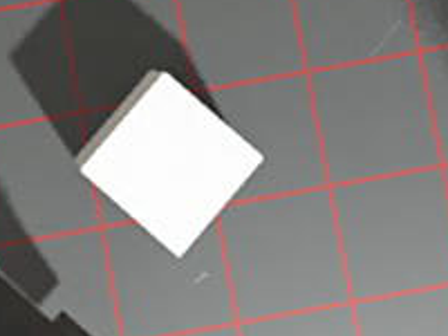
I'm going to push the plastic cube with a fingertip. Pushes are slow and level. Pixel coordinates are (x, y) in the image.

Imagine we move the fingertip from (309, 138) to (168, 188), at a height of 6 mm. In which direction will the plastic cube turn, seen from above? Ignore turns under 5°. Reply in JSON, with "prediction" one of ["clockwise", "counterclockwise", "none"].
{"prediction": "clockwise"}
